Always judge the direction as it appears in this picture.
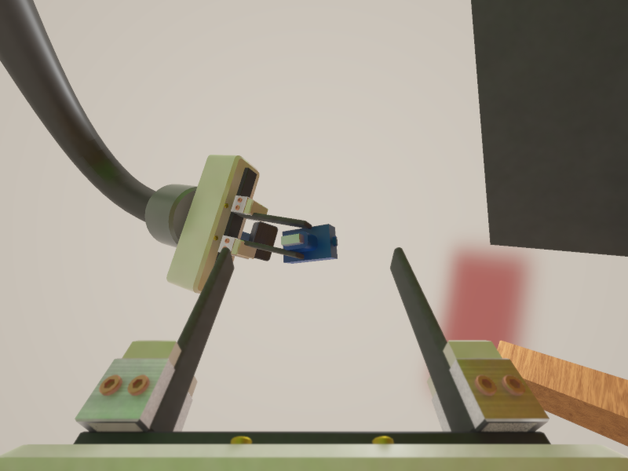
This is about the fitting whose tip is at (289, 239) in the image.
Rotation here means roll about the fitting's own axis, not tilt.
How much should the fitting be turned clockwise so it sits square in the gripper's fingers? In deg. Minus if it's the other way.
18
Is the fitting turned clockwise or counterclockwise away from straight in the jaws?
Counterclockwise
